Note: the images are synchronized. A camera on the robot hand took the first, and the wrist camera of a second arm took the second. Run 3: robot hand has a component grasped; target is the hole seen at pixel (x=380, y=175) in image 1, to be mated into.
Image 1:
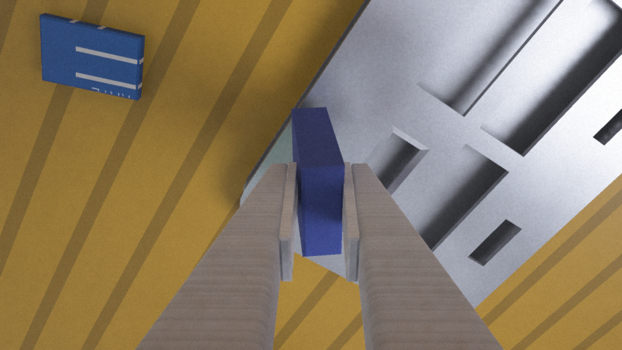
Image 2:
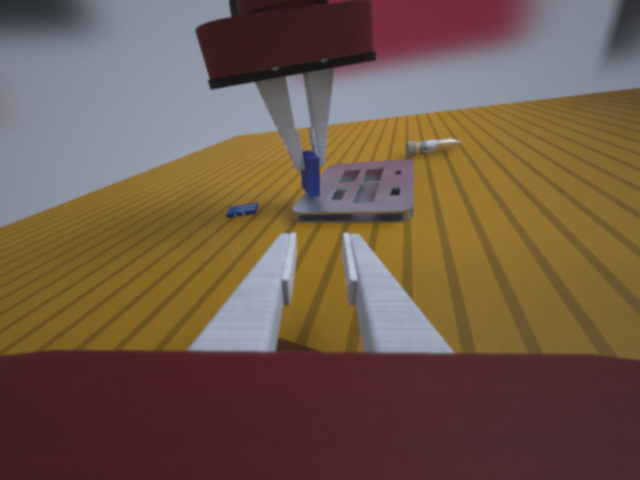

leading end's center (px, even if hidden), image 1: (308, 147)
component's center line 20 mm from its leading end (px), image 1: (316, 184)
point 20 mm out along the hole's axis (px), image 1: (390, 209)
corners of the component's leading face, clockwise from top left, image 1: (293, 109), (323, 108), (322, 181), (295, 182)
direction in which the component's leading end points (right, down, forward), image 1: [-0.10, -0.52, 0.85]
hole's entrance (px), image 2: (338, 193)
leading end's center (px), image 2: (310, 191)
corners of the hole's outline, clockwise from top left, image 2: (336, 188), (347, 187), (341, 198), (329, 199)
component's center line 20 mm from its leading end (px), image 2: (309, 169)
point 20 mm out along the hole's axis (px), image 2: (336, 171)
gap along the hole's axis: 3 mm
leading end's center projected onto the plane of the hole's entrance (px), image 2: (311, 195)
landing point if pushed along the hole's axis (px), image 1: (308, 142)
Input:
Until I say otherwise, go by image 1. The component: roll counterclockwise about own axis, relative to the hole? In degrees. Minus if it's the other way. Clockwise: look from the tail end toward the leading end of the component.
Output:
33
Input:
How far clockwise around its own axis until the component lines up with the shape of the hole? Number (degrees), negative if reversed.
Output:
33
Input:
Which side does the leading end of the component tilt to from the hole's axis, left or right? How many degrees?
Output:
5° left
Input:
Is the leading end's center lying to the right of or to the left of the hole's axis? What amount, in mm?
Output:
20 mm left
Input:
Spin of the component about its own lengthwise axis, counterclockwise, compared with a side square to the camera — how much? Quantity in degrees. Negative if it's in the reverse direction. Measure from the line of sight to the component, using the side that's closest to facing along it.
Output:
-10
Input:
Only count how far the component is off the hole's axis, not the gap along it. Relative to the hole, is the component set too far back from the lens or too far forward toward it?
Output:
Too far forward toward the lens, 15 mm.
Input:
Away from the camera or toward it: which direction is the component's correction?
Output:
Away from the camera.
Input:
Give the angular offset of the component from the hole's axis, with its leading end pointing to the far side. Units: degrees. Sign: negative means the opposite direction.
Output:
-5
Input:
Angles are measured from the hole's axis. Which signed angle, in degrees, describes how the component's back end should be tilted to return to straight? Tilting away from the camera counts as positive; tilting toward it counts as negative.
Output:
-5°
